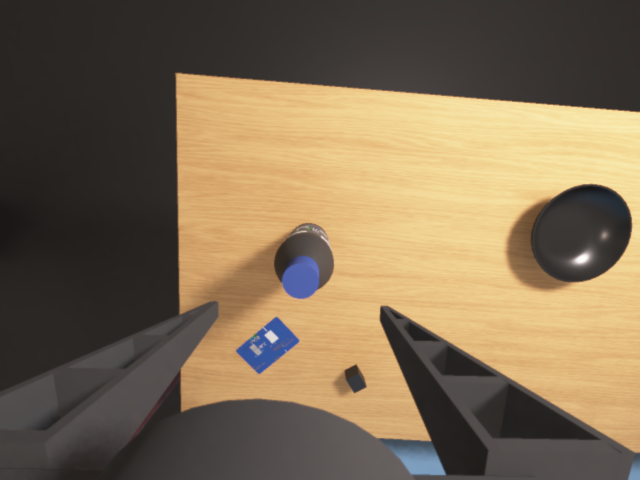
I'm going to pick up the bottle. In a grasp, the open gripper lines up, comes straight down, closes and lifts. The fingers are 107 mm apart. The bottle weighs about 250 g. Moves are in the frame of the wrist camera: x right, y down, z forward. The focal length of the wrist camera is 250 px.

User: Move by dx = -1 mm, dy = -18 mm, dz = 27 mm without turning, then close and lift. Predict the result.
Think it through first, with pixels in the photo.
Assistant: Open fingertips: (231, 276) and (370, 279)
Their height above the table: 166 mm
Way in: clear.
The fingers overlap it by 4 mm from their tips.
Width at the pads: 27 mm
Once gripped, the pads press on it head-on.
Weight: about 250 g
Center of mass: (306, 253), 1 mm horizontally from the middle of where it's gripped
The pads can hold that.
Answer: It's held firmly, and lifts cleanly.
